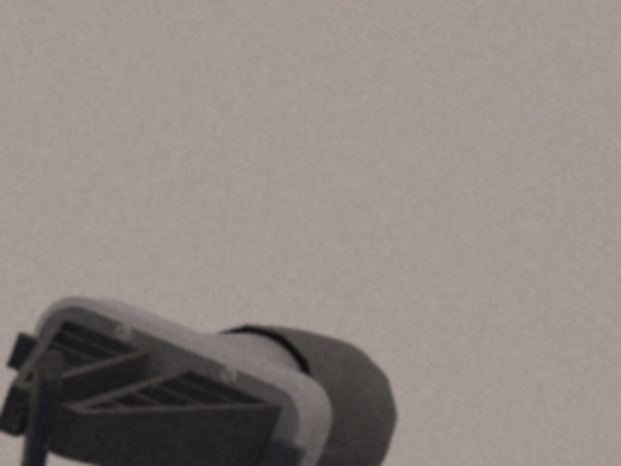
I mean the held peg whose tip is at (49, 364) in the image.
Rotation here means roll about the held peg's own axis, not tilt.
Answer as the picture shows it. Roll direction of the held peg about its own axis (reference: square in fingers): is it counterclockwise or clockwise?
counterclockwise
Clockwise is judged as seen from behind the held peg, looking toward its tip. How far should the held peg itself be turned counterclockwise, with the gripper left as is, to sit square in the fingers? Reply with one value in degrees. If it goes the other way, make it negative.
21
